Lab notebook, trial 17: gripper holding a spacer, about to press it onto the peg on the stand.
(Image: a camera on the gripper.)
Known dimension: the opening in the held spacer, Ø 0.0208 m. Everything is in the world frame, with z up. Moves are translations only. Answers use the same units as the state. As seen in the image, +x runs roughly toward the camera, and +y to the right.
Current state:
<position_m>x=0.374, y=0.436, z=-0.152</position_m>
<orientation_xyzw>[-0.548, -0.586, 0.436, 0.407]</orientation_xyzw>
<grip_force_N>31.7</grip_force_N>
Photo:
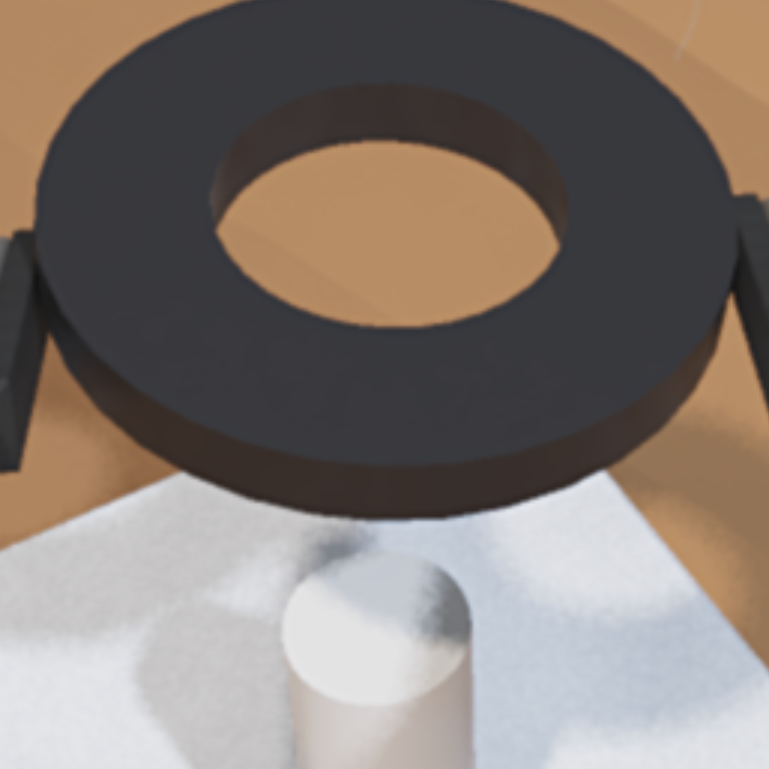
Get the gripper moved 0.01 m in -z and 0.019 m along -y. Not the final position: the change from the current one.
x=0.000, y=-0.019, z=-0.010
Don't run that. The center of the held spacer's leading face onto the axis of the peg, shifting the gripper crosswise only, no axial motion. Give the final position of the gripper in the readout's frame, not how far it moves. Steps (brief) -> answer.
Now at x=0.374, y=0.436, z=-0.152
Move by x=0.000, y=-0.002, z=0.000
x: 0.374 + 0.000 = 0.374
y: 0.436 - 0.002 = 0.434
z: -0.152 + 0.000 = -0.152
Answer: x=0.374, y=0.434, z=-0.152
